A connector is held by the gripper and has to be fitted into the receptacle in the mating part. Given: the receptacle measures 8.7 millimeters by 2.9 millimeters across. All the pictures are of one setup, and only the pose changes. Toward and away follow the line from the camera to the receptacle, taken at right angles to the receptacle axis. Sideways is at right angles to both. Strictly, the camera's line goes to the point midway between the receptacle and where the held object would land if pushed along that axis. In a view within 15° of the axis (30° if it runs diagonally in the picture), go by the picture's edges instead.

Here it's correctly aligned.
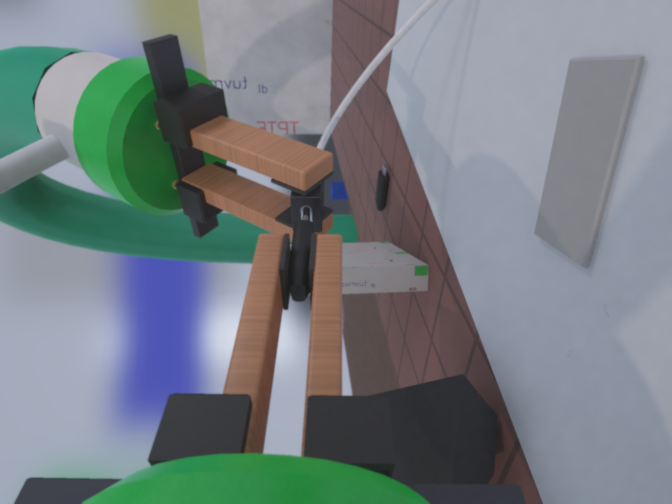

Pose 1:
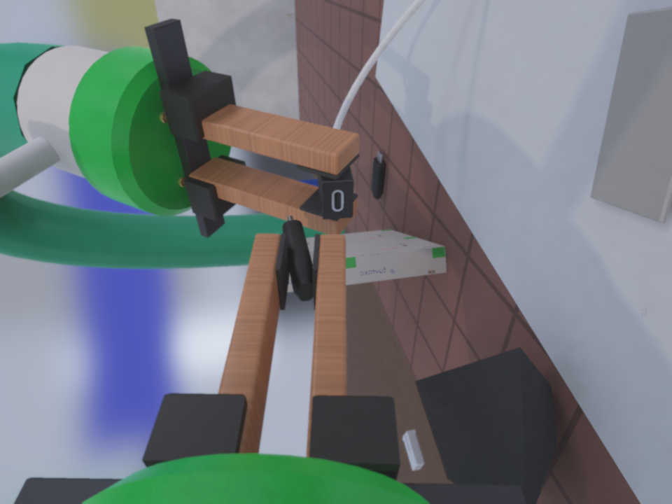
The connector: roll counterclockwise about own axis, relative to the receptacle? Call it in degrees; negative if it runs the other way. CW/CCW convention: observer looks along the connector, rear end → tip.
-0.6
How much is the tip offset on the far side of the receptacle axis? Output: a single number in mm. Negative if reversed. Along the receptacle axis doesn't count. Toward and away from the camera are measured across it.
7.9
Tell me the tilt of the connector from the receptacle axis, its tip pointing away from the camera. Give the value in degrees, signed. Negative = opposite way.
-0.4
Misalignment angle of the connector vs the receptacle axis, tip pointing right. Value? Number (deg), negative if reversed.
-6.5
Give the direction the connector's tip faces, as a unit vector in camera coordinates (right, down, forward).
[-0.21, -0.65, 0.73]

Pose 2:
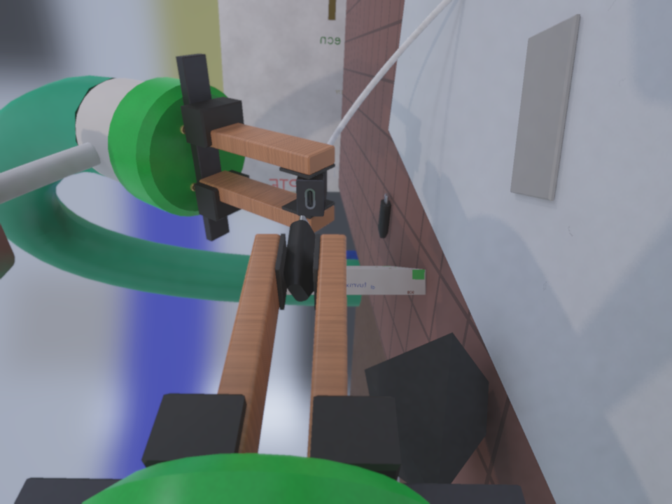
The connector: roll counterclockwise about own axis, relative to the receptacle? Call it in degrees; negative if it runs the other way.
24.3
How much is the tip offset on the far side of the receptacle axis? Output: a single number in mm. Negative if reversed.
-1.5
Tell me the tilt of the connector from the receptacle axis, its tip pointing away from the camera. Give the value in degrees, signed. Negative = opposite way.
-9.1
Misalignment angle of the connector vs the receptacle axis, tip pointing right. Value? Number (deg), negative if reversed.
-3.7
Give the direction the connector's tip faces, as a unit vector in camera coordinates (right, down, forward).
[0.01, -0.66, 0.75]

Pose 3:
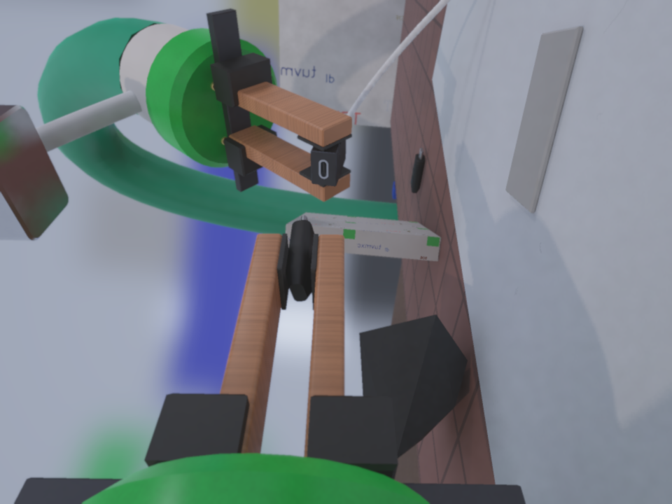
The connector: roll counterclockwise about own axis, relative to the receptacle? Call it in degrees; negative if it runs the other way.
12.9
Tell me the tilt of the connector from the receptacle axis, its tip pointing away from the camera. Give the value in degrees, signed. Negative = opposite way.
3.6
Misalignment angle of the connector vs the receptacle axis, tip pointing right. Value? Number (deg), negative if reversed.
-9.5
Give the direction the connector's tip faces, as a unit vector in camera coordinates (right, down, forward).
[0.01, -0.66, 0.75]

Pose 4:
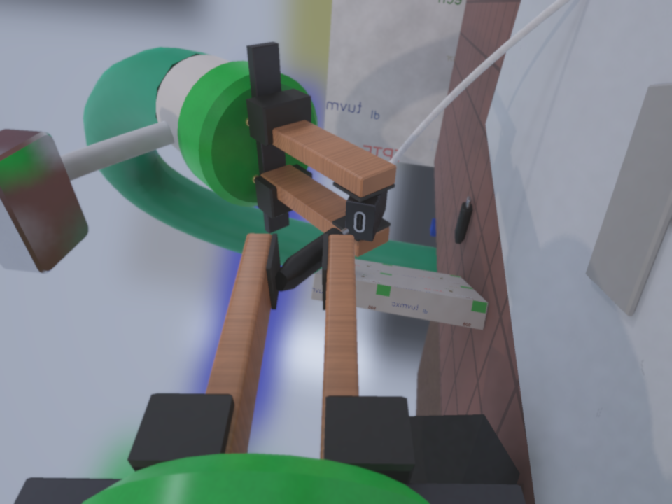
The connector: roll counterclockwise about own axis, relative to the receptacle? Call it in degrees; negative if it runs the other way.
-25.1
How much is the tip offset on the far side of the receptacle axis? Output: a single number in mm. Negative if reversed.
1.7
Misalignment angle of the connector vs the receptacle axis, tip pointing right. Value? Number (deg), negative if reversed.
18.0
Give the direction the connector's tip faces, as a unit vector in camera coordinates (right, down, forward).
[0.57, -0.44, 0.70]

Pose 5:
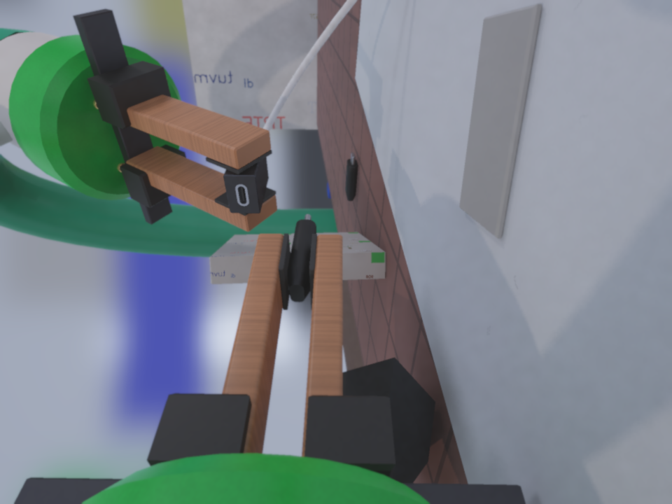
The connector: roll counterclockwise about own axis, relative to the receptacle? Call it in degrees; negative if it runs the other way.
0.0
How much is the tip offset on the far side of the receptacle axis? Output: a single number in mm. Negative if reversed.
2.7
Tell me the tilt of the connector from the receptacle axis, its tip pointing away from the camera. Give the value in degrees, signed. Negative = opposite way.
-1.8
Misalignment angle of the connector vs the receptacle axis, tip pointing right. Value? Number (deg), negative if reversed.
1.8
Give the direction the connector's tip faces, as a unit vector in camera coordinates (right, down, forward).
[0.05, -0.68, 0.74]

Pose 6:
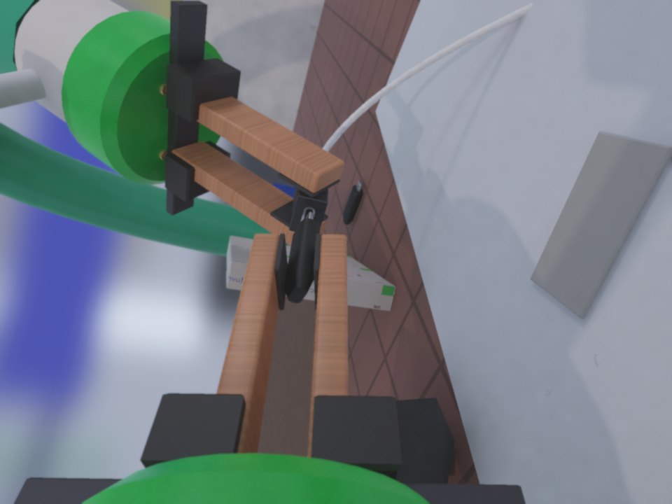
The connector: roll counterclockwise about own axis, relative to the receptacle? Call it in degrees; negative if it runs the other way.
-11.7
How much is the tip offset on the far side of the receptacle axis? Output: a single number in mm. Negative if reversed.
-1.7
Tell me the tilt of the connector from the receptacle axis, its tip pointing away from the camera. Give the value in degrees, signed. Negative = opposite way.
-6.6
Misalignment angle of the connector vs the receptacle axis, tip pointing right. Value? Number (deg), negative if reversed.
1.7
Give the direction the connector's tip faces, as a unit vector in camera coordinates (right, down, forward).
[0.05, -0.72, 0.69]

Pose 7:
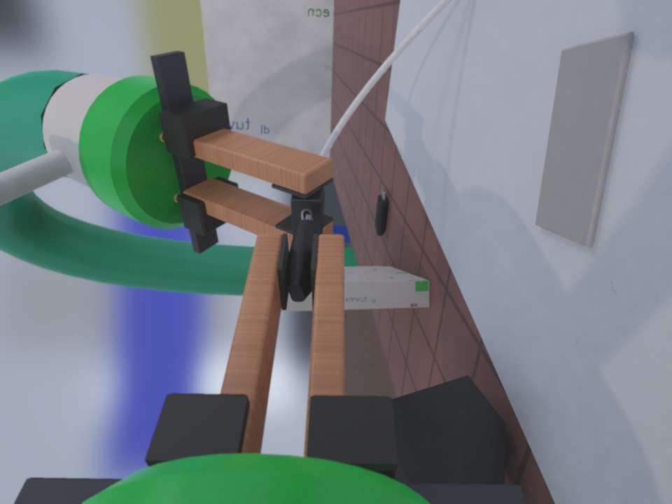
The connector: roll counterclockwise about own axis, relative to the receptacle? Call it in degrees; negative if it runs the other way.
9.9
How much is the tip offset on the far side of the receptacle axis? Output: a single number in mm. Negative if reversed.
-1.6
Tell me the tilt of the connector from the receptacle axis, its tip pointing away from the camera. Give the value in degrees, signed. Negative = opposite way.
-7.4
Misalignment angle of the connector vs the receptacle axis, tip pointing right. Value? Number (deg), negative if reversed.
2.5
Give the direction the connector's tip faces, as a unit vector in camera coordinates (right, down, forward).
[0.07, -0.67, 0.74]
